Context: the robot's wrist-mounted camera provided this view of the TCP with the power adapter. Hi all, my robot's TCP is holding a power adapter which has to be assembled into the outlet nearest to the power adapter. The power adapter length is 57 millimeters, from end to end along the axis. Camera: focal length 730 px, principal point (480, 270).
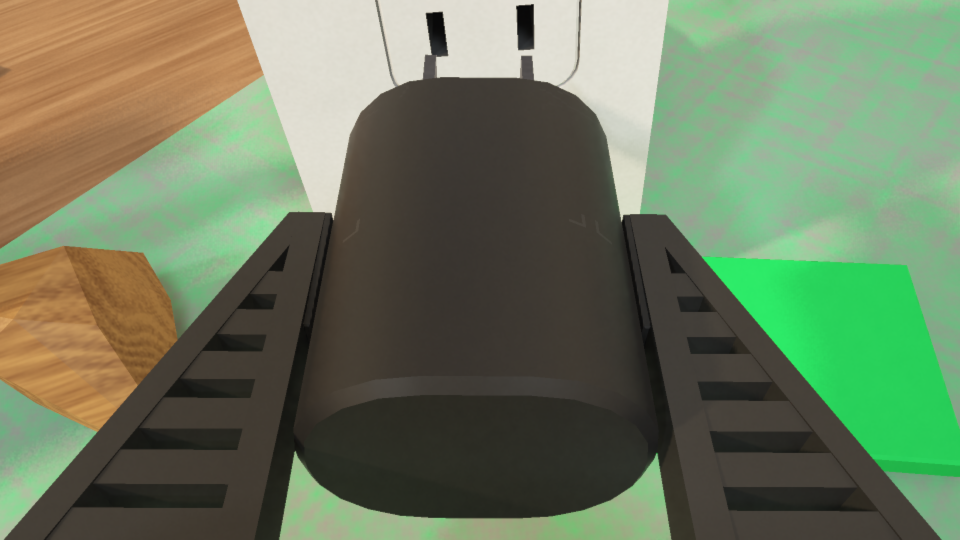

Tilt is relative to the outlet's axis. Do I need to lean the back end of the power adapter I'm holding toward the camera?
No.
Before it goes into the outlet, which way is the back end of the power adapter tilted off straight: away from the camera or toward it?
The back end is tilted 2° toward the camera.
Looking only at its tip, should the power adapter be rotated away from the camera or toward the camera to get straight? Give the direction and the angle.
Toward the camera, 2°
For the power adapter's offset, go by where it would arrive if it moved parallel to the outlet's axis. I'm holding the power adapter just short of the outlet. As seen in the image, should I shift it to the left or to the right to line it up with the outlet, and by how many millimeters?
To the right, 0.6 mm
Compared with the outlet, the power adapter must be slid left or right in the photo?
Right
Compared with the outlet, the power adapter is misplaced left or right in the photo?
Left
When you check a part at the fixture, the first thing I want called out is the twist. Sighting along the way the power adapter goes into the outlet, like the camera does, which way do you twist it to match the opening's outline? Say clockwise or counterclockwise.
counterclockwise
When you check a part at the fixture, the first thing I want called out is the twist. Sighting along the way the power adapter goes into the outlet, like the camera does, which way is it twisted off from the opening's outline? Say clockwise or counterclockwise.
clockwise
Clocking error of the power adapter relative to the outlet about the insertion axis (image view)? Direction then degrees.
CW 5 deg
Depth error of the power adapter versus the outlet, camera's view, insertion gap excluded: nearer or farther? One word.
farther
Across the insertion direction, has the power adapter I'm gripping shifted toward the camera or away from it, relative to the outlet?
It has shifted away from the camera.
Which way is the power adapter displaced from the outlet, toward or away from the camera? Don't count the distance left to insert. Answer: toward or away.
away
